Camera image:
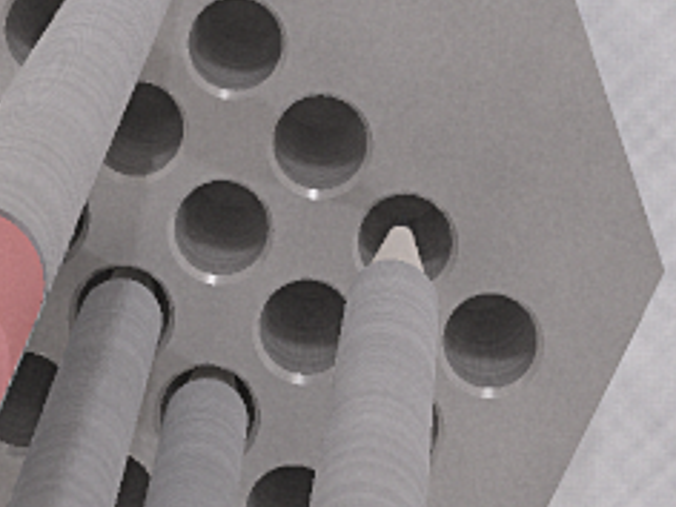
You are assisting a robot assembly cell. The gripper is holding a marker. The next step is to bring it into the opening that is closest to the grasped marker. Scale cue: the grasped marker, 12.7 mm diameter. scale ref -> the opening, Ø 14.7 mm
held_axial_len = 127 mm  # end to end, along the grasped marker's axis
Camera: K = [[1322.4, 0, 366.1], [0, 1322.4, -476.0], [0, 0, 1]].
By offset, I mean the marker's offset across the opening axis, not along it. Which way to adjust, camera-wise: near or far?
Far.
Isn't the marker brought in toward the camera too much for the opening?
Yes
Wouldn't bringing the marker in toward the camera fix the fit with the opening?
No
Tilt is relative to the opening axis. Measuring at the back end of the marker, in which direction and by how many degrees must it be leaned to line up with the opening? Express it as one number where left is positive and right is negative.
-5°
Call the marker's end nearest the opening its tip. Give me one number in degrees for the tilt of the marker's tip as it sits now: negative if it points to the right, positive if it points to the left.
-5°
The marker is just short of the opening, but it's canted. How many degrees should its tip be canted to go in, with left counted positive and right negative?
+5°
